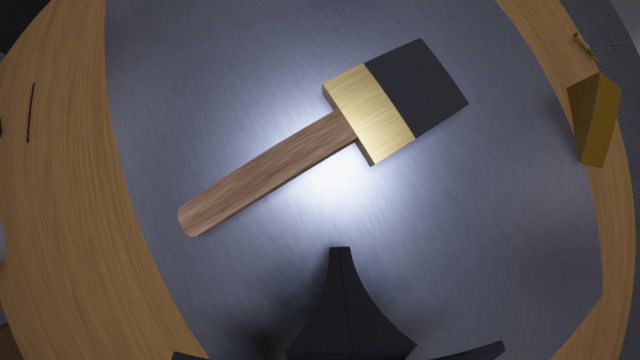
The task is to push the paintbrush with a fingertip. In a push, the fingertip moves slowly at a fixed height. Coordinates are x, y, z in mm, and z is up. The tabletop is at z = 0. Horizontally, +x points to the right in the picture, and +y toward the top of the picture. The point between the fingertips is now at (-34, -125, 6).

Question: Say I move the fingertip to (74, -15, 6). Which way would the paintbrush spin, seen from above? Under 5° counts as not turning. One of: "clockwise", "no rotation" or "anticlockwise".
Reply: no rotation

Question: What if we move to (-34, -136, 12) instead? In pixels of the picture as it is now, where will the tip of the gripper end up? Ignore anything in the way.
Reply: (339, 280)

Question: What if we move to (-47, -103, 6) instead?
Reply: (313, 214)

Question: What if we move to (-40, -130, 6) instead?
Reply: (325, 266)
